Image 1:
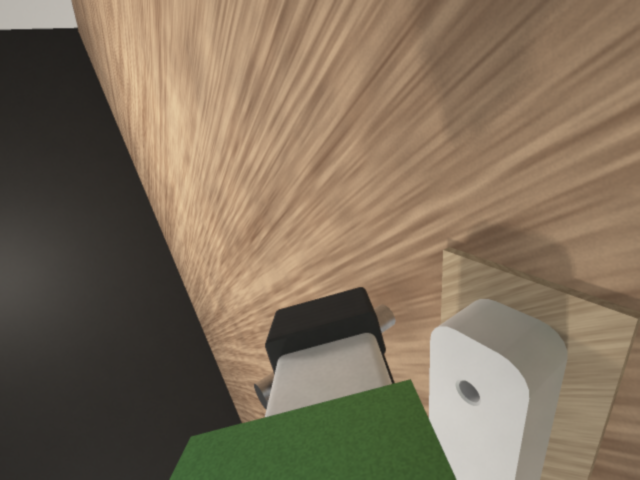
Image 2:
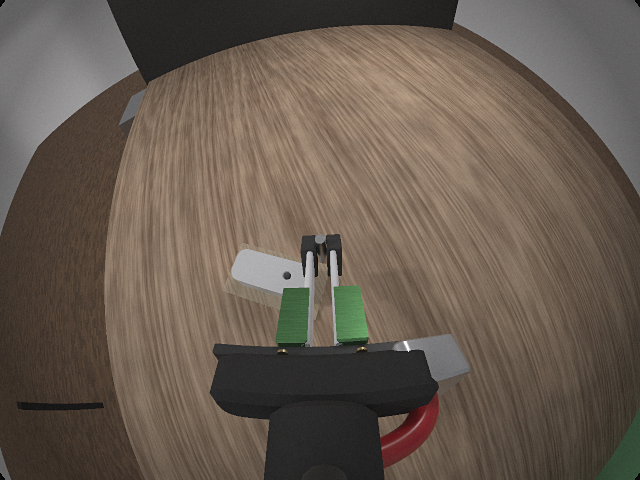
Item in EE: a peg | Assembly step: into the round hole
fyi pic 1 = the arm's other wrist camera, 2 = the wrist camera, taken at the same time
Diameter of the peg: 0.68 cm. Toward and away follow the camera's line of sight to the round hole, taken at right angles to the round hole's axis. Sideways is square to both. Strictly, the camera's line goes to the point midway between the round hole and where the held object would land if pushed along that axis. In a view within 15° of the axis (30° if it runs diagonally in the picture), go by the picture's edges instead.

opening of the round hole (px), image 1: (467, 392)
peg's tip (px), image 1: (386, 315)
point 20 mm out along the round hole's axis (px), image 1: (424, 430)
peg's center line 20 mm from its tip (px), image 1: (332, 350)
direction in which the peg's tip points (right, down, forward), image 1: [0.79, -0.35, 0.50]
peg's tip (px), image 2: (323, 259)
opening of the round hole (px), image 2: (287, 275)
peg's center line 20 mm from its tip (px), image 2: (322, 250)
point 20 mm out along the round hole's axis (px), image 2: (282, 268)
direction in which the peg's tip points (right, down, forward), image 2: [0.07, 0.40, 0.91]
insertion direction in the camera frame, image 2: [0.04, 0.43, 0.90]
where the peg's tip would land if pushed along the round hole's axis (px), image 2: (324, 266)
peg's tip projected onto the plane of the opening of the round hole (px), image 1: (425, 292)

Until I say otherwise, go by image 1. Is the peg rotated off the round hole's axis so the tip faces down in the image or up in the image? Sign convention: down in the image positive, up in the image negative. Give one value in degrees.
-2

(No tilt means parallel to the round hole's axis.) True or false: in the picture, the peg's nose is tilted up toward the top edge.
True

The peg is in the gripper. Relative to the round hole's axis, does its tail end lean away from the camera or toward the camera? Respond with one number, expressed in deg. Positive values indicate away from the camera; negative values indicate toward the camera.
0

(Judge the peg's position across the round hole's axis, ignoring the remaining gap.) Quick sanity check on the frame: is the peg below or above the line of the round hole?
Above

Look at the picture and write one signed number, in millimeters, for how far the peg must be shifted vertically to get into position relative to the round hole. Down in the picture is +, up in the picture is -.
+30.2 mm
